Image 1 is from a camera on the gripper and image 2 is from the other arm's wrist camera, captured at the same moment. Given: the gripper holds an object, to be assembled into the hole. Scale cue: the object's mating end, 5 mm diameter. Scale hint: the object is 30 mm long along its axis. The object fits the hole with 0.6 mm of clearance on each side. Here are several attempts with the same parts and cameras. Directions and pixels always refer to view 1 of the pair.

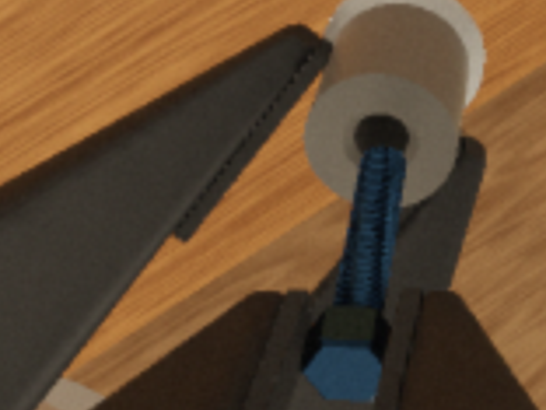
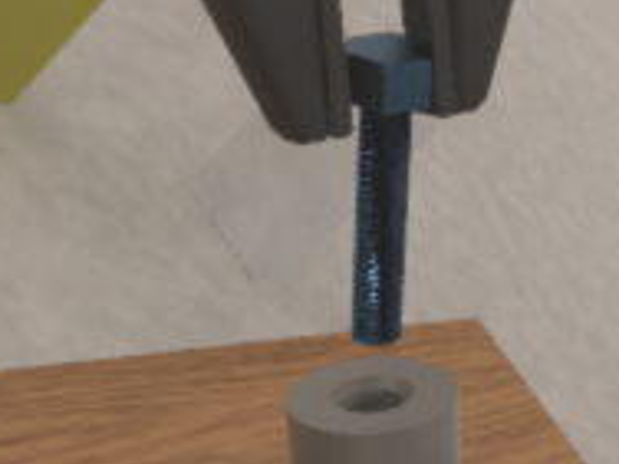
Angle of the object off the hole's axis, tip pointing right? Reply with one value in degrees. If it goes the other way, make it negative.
-3

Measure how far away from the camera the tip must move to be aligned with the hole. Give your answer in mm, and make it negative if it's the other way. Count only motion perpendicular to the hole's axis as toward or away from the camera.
+1.0
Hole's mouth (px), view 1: (380, 142)

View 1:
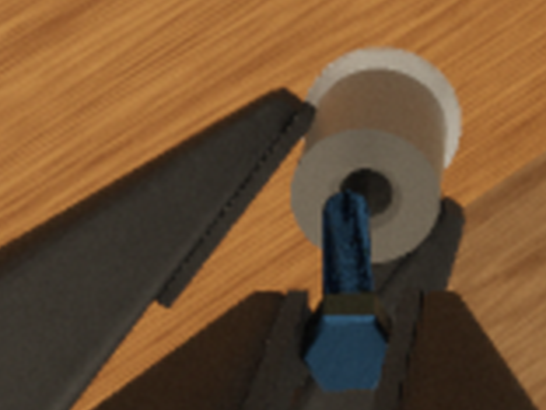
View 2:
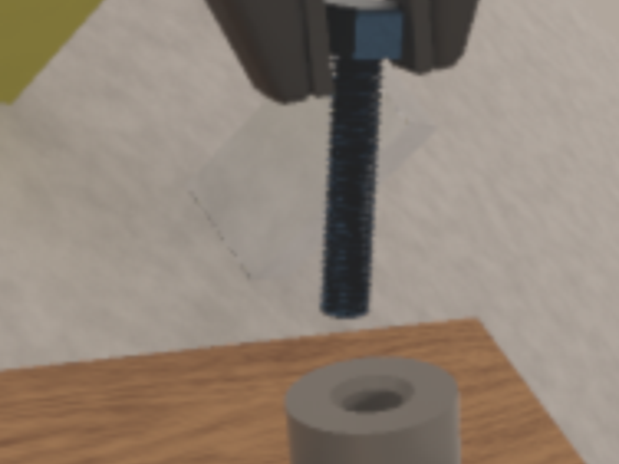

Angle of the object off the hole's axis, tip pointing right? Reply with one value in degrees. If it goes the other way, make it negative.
-7

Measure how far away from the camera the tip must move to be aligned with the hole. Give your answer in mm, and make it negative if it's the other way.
+2.0
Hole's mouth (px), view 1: (365, 197)

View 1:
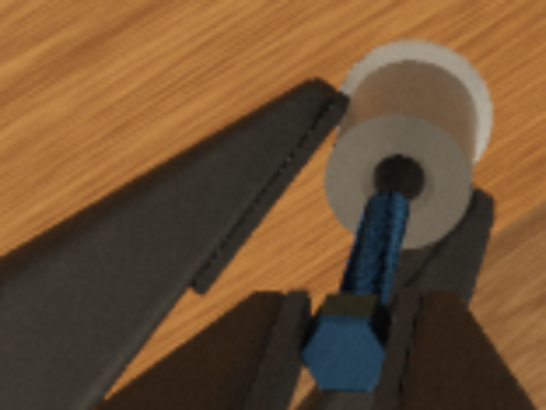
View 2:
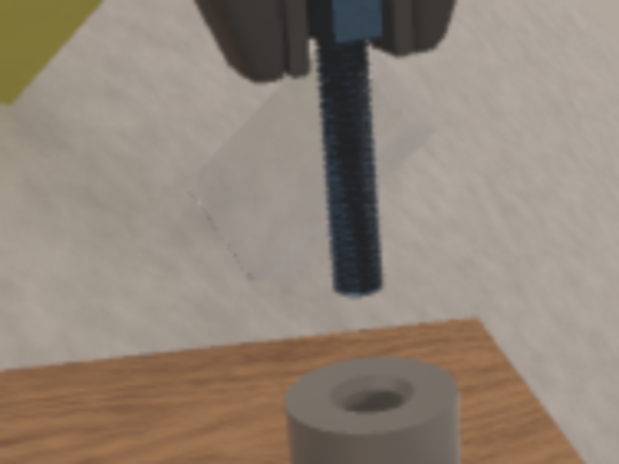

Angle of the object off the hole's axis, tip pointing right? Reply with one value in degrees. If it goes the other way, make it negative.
+1

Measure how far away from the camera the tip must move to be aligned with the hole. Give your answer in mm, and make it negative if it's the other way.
+1.5
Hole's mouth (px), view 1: (397, 183)

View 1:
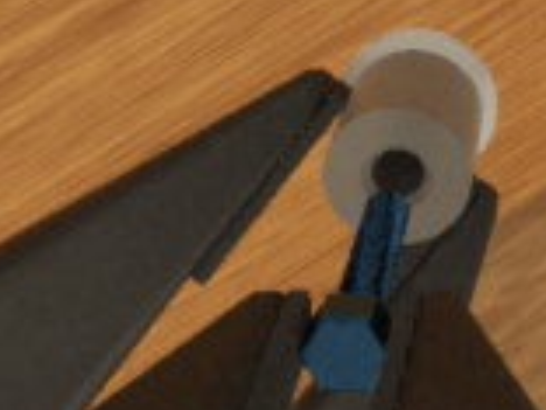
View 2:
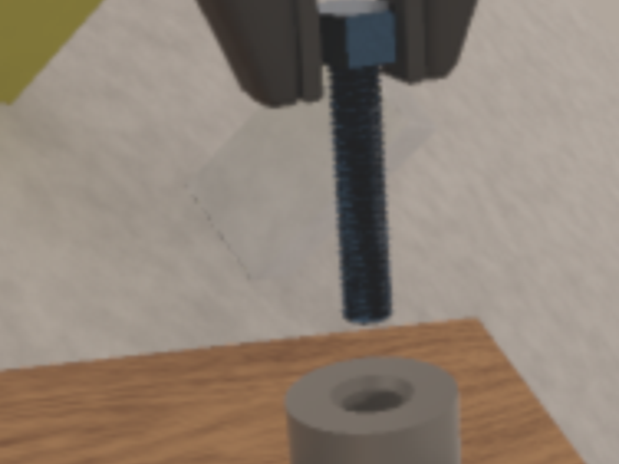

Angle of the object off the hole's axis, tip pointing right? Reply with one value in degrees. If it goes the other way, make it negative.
0

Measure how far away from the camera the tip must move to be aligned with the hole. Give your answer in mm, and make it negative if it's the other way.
0.0
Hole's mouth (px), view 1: (396, 177)

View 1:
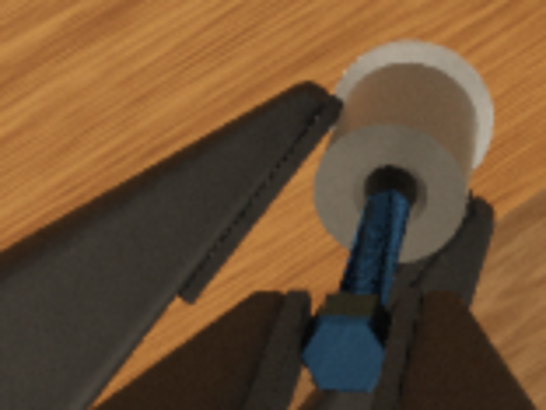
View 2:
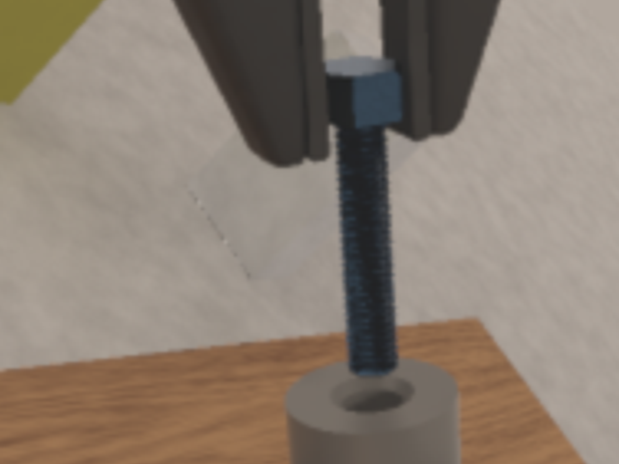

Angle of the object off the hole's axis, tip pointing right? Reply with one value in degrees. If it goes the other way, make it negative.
0

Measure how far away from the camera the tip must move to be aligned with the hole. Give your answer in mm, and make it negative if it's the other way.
-0.3
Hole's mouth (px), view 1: (389, 194)
